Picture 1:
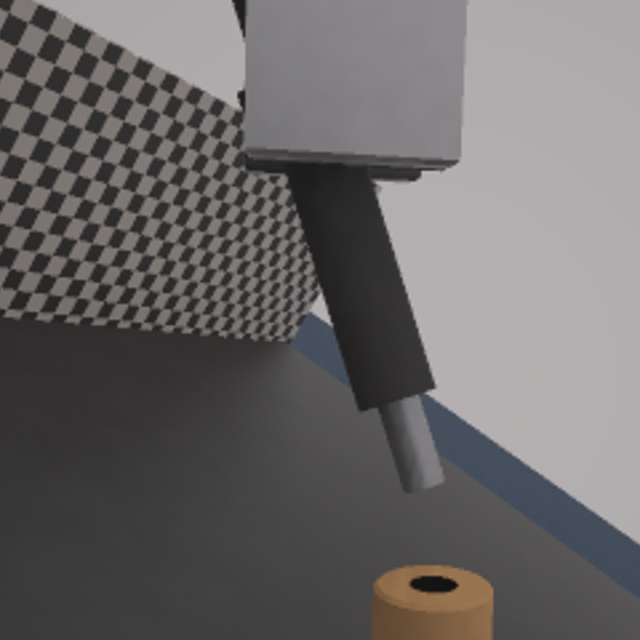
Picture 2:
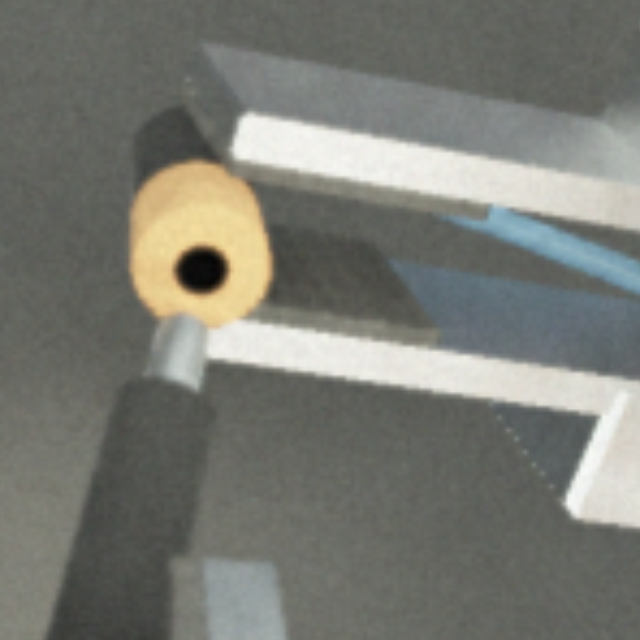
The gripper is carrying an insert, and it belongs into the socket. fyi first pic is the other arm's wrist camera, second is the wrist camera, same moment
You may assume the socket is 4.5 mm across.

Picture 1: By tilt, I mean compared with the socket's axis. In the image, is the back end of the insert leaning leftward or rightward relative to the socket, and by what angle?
Leftward, 19.4°
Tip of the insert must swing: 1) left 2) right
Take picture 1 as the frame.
1
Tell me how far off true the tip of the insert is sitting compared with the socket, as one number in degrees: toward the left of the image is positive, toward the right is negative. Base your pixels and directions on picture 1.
-19.4°
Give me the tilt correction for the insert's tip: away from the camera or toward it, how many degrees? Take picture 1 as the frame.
Away from the camera, 8.1°
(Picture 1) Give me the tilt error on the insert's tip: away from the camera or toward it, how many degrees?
Toward the camera, 8.1°
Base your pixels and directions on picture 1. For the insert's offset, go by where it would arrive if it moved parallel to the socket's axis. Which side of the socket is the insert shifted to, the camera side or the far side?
The far side, 1.5 mm.
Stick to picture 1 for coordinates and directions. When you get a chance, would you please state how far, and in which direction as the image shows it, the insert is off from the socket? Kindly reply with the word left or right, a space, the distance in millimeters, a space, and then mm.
left 1.2 mm
